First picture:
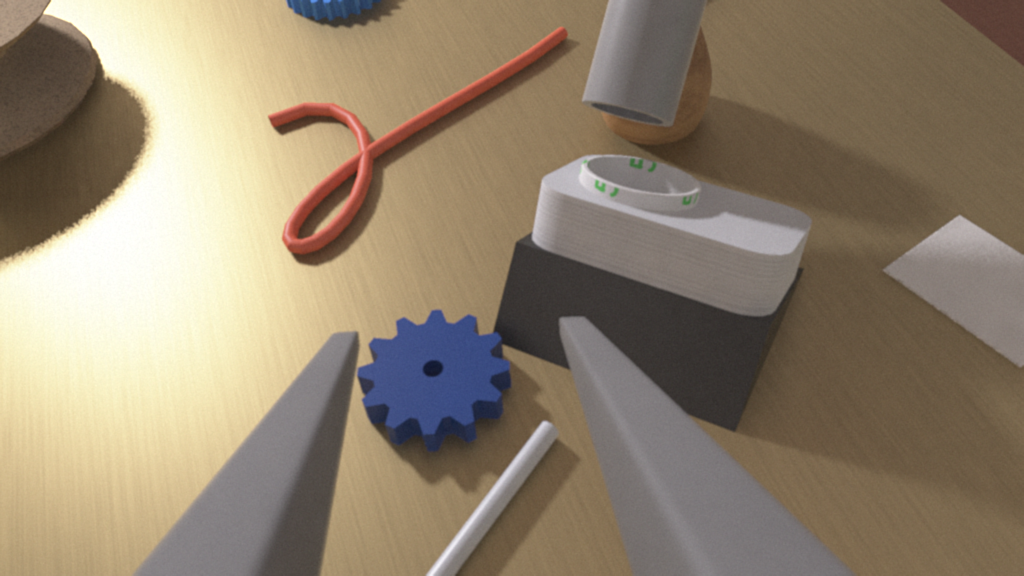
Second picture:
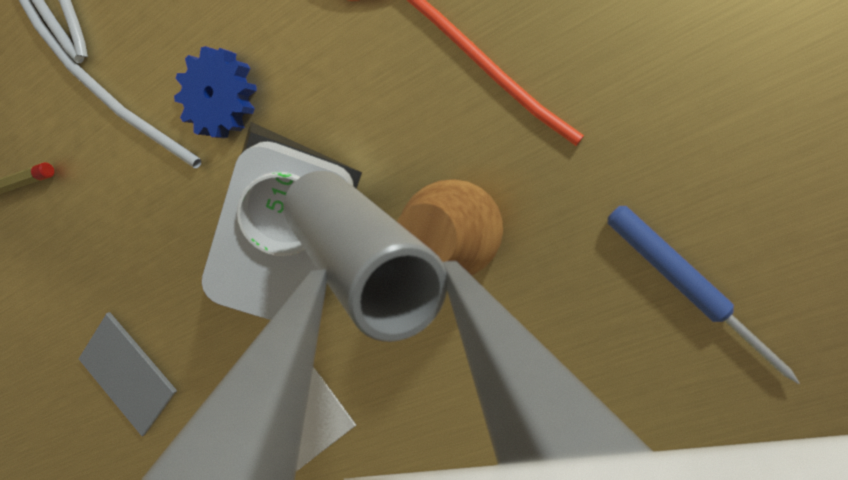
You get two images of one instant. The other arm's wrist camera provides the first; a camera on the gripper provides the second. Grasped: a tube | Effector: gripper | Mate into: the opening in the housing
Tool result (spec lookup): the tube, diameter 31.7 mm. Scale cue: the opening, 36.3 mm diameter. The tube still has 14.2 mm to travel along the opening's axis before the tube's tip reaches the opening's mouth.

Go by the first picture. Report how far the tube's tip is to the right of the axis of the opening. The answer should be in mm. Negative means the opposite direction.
-9.0
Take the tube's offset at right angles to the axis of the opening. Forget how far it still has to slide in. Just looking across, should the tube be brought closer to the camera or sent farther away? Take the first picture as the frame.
closer
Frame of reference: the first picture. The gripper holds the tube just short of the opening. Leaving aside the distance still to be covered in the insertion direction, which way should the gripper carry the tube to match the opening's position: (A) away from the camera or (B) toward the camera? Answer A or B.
B
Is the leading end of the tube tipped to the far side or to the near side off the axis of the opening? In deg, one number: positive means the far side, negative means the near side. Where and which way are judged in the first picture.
-20
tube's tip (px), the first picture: (627, 113)
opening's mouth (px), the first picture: (641, 174)
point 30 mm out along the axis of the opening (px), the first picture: (662, 83)
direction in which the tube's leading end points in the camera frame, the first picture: [-0.26, 0.96, 0.09]
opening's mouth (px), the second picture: (280, 215)
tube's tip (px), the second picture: (319, 206)
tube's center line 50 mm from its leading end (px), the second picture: (355, 244)
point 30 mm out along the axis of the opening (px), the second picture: (268, 233)
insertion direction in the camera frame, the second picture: [-0.07, -0.28, 0.96]
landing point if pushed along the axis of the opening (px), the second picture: (322, 199)
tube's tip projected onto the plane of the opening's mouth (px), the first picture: (618, 153)
